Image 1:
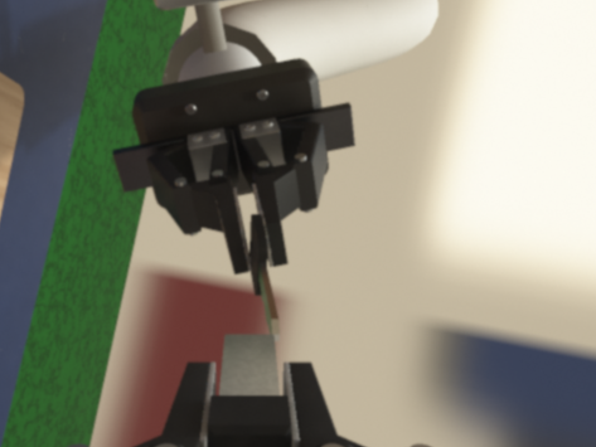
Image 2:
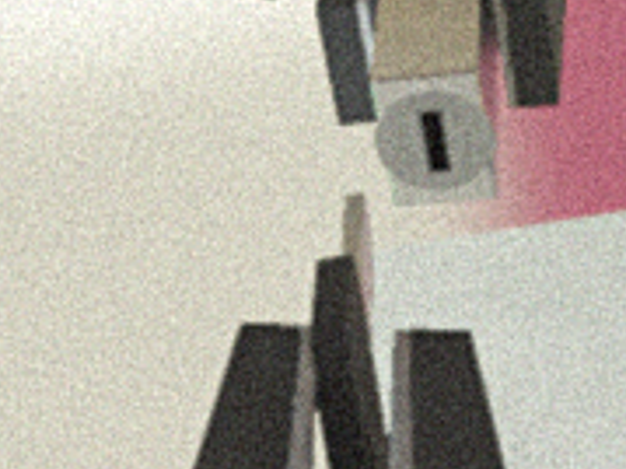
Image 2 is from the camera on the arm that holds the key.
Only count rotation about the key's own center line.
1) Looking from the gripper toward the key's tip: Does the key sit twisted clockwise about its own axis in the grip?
no

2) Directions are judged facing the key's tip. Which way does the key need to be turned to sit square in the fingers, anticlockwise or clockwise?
anticlockwise

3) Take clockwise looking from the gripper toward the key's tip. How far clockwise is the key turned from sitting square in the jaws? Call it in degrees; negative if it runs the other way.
-11.4

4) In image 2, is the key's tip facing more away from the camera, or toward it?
away
